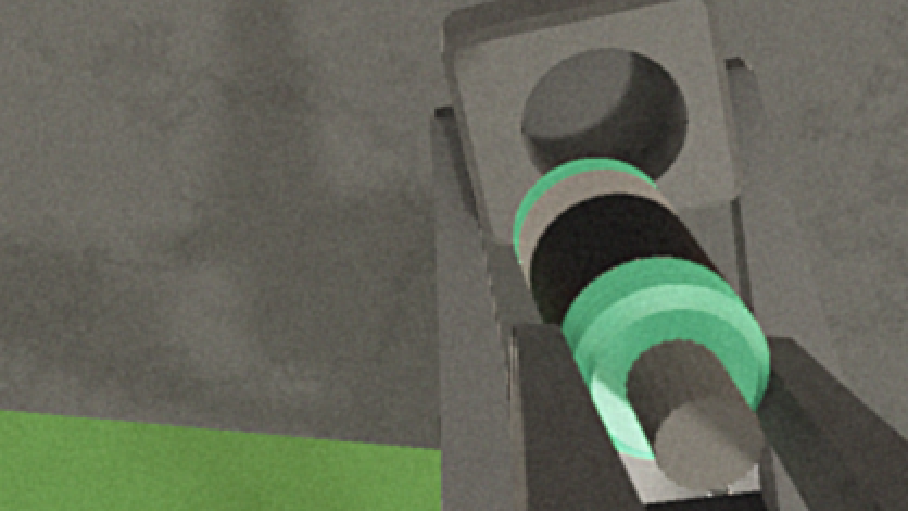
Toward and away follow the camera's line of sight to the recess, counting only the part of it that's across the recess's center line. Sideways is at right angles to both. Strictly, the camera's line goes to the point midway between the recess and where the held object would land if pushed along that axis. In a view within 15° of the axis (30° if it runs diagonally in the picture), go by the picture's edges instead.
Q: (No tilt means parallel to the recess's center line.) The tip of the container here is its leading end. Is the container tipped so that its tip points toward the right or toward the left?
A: Its tip points toward the left.
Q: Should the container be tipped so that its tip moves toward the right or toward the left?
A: Its tip should move toward the right.
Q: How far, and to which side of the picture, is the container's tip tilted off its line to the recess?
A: 5.9° to the left
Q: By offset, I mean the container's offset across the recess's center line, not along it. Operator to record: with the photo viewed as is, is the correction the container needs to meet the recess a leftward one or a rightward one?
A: Rightward
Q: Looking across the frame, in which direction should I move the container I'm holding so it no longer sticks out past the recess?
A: To the right.
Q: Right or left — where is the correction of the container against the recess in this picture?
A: Right
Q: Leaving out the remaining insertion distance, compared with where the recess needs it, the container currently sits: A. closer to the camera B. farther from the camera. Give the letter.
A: A
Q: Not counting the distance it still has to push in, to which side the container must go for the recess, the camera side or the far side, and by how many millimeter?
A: To the far side, 3.0 mm.
